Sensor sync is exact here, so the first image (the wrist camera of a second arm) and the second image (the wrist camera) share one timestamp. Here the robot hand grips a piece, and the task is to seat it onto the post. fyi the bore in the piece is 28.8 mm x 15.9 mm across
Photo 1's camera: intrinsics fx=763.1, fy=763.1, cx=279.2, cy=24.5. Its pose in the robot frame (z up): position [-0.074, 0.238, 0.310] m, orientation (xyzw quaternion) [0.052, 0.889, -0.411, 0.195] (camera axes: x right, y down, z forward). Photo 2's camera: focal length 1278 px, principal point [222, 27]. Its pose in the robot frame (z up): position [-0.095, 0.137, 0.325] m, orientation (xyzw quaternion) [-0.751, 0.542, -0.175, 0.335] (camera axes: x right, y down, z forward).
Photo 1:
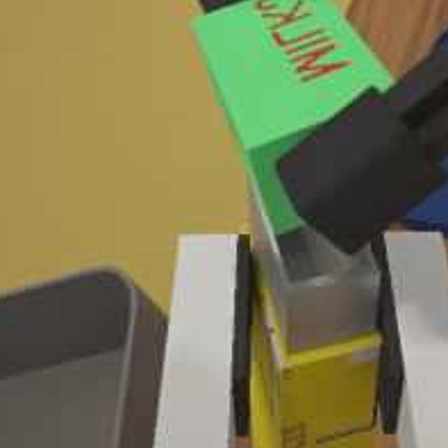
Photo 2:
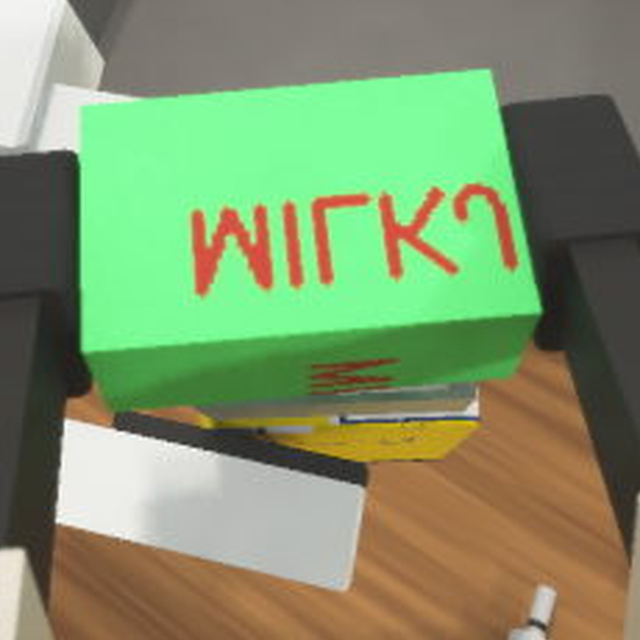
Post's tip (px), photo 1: [308, 215]
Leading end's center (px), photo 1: [306, 134]
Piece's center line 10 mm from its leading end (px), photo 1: [292, 83]
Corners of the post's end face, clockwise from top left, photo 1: [246, 166], [326, 151], [380, 272], [286, 293]
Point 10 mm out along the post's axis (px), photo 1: [309, 173]
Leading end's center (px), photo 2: [298, 279]
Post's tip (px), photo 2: [329, 325]
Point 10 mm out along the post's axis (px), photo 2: [326, 310]
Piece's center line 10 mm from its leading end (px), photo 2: [297, 233]
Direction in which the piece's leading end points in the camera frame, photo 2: [0.05, 0.53, 0.84]
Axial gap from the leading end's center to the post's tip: 20.4 mm
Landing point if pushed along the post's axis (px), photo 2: [308, 314]
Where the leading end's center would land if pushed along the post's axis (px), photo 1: [304, 226]

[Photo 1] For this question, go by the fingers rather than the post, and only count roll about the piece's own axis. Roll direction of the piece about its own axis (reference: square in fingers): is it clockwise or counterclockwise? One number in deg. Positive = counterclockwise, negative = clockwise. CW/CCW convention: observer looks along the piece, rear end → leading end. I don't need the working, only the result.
0

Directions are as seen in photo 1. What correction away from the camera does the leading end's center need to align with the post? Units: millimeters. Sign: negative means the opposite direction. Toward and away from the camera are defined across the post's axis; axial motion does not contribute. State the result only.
2.3

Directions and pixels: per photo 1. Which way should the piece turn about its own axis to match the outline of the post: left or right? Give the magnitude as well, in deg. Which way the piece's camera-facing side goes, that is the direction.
3° left

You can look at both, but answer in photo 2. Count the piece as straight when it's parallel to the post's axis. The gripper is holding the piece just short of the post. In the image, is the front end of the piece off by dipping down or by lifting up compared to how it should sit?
down

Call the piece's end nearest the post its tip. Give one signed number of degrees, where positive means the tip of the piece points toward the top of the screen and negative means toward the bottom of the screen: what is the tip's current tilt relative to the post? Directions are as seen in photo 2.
-11

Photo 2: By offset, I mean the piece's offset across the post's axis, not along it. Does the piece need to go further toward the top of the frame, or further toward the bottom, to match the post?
Further toward the bottom
